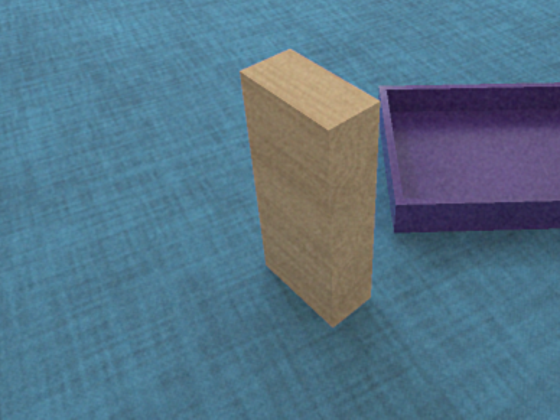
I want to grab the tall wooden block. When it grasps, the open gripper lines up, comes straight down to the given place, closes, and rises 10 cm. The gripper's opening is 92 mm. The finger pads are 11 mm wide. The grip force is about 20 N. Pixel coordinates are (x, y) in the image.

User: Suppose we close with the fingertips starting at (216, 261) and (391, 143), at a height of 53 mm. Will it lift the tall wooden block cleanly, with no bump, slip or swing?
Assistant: Yes.
